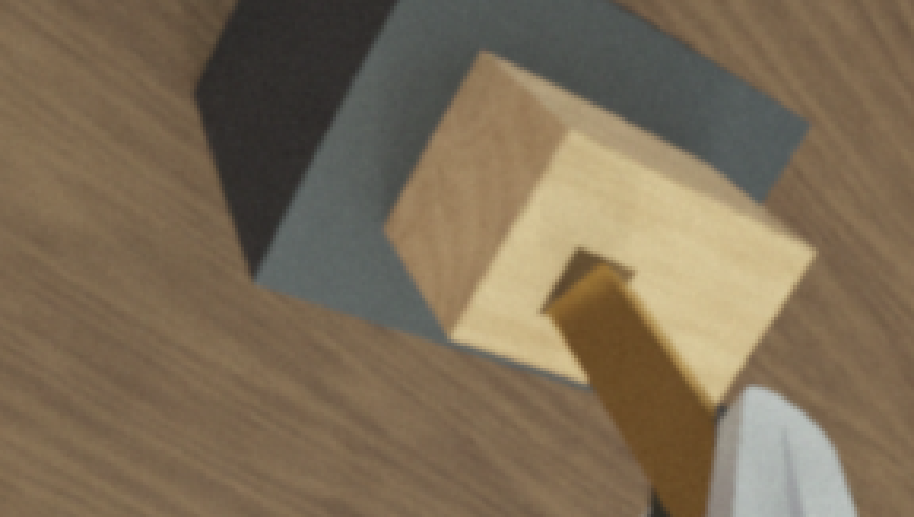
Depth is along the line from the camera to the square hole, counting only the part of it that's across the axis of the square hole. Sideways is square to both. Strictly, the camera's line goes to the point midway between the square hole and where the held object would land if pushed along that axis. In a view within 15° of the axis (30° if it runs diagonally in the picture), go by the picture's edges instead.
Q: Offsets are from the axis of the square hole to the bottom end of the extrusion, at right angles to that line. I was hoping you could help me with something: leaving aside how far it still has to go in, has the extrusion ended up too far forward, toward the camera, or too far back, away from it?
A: forward
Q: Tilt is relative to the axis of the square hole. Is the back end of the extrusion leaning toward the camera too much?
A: No
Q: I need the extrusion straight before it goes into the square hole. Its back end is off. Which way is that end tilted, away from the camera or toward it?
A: Away from the camera.
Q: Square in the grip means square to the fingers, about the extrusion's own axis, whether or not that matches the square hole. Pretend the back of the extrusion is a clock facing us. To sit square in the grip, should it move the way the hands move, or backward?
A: It should move backward, 18.5°.
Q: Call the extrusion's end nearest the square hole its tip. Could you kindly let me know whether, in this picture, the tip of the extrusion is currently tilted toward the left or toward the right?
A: The tip is tilted toward the right.
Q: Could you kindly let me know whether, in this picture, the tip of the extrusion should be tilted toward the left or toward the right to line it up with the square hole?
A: The tip should be tilted toward the left.
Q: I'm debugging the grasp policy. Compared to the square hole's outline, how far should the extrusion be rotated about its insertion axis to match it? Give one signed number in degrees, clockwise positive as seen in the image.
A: -18.5°
